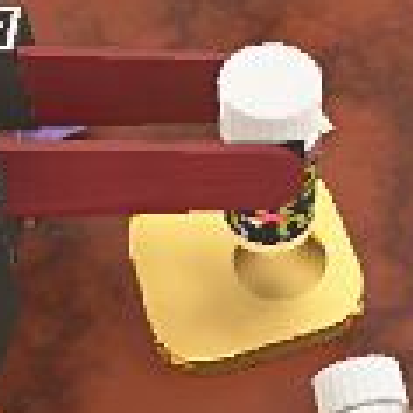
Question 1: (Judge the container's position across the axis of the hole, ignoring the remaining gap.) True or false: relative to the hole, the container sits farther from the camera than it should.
True
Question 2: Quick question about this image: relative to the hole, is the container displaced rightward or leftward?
It's displaced leftward.
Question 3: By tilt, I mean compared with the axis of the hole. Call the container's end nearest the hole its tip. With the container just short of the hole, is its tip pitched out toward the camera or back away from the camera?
Out toward the camera
